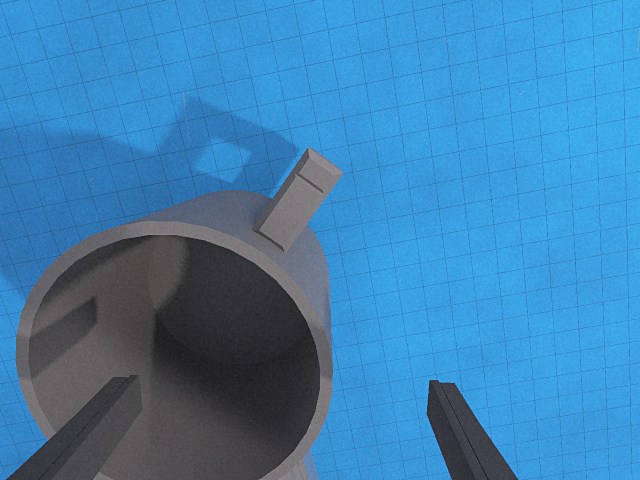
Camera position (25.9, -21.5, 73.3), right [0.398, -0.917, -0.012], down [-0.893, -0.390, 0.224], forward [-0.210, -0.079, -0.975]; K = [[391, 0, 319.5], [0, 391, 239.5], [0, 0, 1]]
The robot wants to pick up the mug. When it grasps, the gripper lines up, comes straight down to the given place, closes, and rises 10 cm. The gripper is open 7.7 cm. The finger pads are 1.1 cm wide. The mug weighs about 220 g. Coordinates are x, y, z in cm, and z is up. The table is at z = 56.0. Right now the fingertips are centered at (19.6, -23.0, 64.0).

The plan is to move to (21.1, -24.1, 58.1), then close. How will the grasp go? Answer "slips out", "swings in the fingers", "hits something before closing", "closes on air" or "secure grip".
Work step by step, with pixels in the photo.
Open fingertips: (244, 284) and (431, 287)
Their height above the table: 2.1 cm
Way in: clear.
The fingers overlap it by 5.7 cm from their tips.
Width at the pads: 0.3 cm
Once gripped, the pads press on it head-on.
Weight: about 220 g
Center of mass: (226, 298), 3.7 cm horizontally from the middle of where it's gripped
The pads can hold that.
Answer: secure grip
